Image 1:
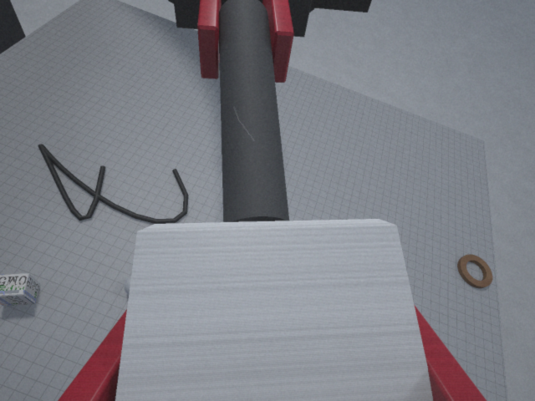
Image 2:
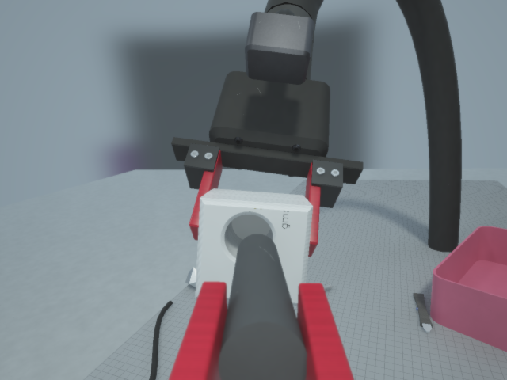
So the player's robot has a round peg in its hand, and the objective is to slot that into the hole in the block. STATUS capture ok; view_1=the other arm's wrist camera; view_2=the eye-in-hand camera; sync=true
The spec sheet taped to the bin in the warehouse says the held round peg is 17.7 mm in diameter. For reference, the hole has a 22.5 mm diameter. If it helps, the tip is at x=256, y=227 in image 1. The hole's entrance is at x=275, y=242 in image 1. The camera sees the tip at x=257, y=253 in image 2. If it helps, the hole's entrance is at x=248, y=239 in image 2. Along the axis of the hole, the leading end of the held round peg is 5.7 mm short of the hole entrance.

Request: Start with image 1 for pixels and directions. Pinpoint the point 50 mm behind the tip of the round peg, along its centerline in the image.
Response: x=247, y=80
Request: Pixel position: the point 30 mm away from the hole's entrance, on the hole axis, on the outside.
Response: x=270, y=142
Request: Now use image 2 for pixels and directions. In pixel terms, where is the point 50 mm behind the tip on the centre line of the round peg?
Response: x=260, y=303
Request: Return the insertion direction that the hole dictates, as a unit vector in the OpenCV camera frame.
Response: [0.02, -0.13, 0.99]
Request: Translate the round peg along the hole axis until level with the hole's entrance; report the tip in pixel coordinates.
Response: x=257, y=249
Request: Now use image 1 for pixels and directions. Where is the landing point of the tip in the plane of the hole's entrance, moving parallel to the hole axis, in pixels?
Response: x=257, y=248
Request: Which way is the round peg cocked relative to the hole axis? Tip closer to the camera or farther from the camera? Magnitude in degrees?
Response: Farther, 2°
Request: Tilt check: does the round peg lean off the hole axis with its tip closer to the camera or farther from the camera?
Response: Farther
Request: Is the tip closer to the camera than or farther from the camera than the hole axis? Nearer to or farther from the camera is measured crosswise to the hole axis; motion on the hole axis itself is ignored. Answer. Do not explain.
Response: Farther
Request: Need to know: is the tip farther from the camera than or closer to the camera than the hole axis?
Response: Farther
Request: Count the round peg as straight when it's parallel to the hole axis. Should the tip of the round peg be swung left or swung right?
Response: It should be swung left.
